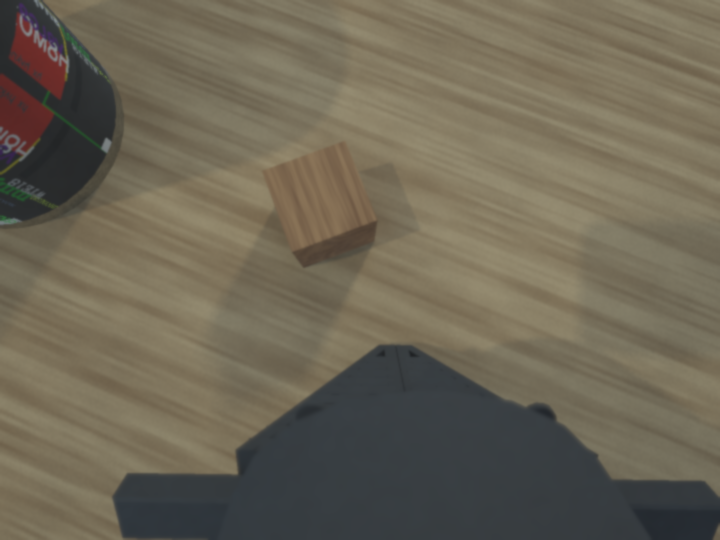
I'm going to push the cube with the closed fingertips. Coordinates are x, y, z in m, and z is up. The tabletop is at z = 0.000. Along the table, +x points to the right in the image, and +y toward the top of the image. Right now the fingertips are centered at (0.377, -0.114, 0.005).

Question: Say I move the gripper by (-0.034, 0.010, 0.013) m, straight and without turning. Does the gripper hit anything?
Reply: No
